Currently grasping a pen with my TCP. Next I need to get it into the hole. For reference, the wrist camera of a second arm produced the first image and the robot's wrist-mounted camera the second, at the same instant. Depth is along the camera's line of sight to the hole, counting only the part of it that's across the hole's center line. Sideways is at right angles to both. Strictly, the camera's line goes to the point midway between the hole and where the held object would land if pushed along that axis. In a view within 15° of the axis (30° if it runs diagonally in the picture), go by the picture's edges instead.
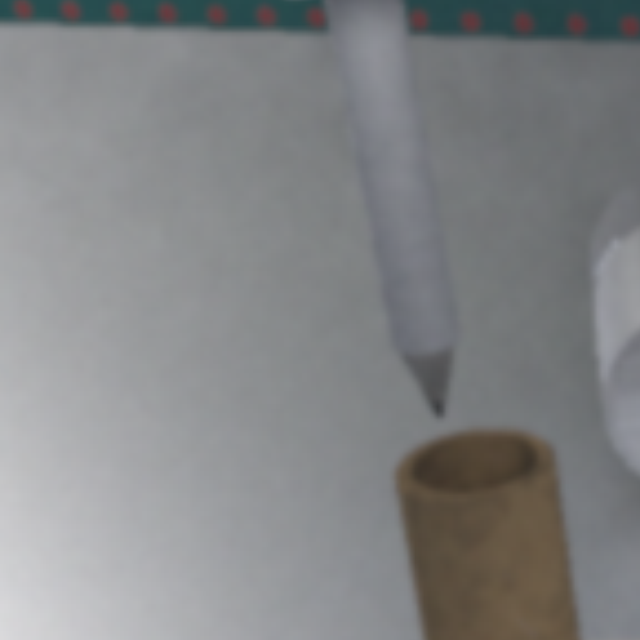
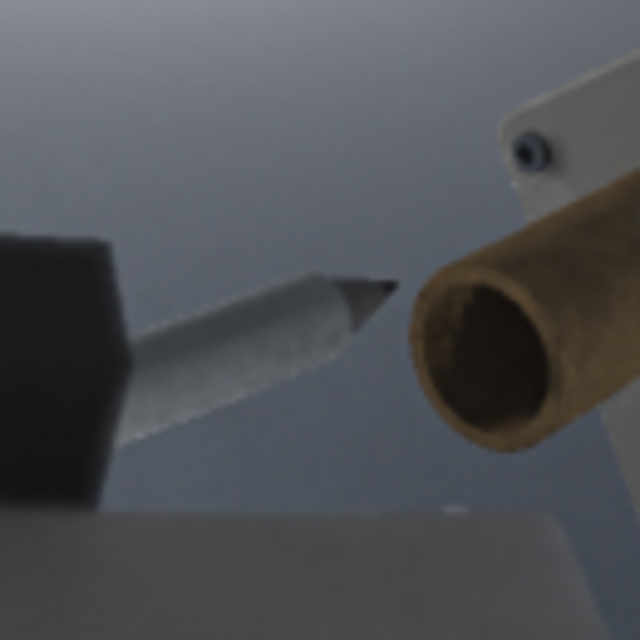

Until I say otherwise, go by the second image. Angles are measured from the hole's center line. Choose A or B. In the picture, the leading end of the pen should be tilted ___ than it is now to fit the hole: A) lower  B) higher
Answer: B
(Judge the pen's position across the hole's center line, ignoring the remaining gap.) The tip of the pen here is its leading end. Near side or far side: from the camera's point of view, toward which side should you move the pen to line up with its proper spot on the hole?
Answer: Near side
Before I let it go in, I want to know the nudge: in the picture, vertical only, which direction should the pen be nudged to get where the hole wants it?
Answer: Down
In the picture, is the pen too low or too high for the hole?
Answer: It's too high in the picture.
